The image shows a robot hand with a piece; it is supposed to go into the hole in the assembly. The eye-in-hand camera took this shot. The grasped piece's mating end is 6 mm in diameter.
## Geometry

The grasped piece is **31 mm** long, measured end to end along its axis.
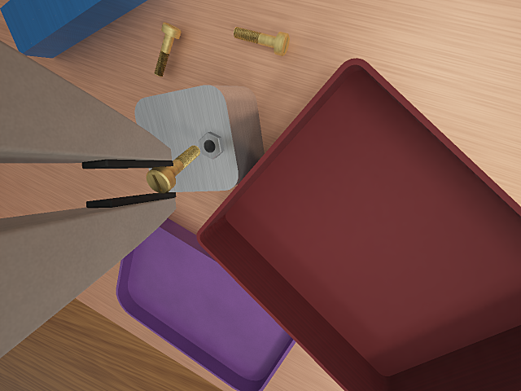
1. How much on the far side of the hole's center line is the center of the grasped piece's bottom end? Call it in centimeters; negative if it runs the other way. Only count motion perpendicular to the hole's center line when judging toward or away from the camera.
0.25

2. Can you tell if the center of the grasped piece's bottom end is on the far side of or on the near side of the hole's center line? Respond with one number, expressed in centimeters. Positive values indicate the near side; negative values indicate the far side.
-0.25

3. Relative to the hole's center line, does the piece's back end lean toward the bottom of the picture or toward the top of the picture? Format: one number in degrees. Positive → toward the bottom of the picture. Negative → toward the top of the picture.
14
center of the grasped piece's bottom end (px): [195, 150]
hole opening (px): [209, 146]
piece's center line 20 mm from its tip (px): [172, 169]
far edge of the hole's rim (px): [204, 148]
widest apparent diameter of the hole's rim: 13 px
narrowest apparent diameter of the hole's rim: 11 px
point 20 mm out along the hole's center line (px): [186, 153]
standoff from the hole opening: 0.95 cm
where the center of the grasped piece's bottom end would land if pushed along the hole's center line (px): [205, 147]
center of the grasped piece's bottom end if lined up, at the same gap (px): [199, 149]
